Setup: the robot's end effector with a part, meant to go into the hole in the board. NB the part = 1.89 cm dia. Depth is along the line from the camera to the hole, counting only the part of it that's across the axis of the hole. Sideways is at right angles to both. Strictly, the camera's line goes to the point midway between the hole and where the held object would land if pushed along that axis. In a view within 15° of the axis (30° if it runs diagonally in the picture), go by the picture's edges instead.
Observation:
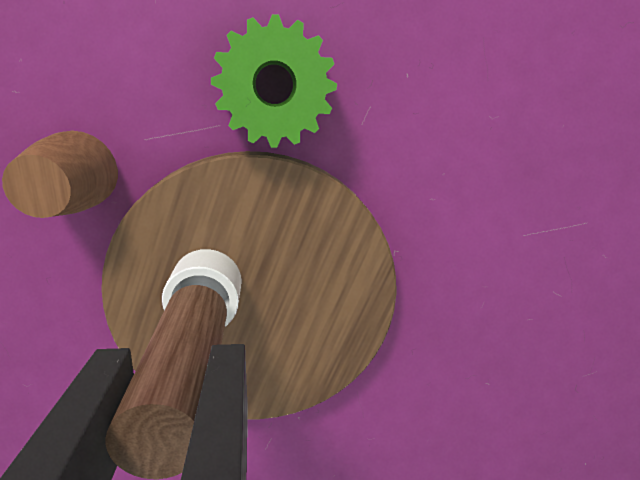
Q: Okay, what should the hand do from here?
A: It's lined up and straight, so push it straight in.
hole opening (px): (200, 301)
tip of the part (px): (197, 311)
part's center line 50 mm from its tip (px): (160, 423)
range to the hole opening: 15.4 cm
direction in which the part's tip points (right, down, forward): [-0.09, -0.32, 0.94]
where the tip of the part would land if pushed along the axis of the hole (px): (200, 301)
